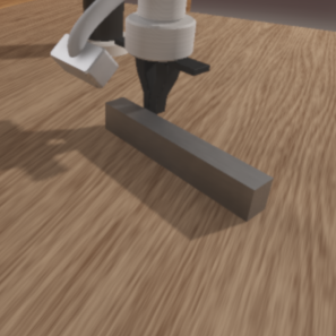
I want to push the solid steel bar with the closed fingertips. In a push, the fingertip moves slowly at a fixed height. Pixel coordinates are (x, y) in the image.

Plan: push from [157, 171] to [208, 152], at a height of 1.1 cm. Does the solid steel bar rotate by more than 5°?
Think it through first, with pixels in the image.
In the image, it goes mostly right.
The center of mass is at [174, 148].
The push's line passes below the center of mass.
Pushing right, below the center of mass, turns it counterclockwise.
Answer: Yes
